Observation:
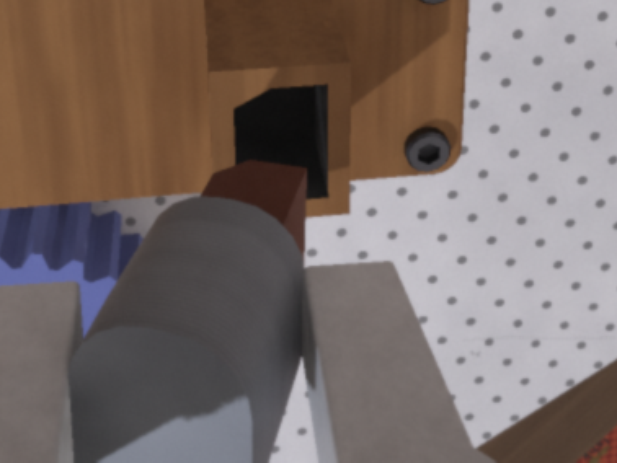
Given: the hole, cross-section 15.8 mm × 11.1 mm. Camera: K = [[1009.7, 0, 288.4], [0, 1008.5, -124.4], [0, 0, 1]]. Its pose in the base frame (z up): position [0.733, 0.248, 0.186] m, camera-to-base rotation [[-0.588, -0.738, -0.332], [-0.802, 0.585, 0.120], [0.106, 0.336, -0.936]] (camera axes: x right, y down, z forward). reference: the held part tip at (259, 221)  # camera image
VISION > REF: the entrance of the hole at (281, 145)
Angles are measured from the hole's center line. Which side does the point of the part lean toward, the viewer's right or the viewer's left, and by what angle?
The viewer's right, 19°

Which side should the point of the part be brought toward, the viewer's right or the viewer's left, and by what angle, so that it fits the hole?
The viewer's left, 19°

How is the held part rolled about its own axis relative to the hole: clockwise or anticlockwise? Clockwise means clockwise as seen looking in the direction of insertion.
Clockwise

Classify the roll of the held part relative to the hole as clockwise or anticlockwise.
Clockwise

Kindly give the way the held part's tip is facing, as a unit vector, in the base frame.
[-0.27, -0.22, -0.94]

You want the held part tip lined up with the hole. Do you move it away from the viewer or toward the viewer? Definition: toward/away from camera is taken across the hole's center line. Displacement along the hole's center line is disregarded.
Toward

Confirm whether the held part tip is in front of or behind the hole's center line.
Behind

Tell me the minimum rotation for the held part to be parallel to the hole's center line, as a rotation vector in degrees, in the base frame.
[13, -16, 0]

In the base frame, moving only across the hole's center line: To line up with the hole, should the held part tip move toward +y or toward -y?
-y

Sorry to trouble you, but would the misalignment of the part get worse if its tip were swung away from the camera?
Yes

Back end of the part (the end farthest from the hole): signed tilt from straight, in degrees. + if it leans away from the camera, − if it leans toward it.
-7°

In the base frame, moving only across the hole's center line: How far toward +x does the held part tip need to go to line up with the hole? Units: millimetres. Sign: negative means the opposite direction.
1.0
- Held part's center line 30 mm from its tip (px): (164, 429)
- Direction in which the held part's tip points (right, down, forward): [0.23, -0.25, 0.94]
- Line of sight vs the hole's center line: 35 degrees
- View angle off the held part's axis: 37 degrees

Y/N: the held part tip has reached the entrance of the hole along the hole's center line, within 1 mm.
No
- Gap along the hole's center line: 8.6 mm
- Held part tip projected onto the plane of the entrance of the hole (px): (253, 173)
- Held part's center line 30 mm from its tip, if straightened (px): (288, 460)
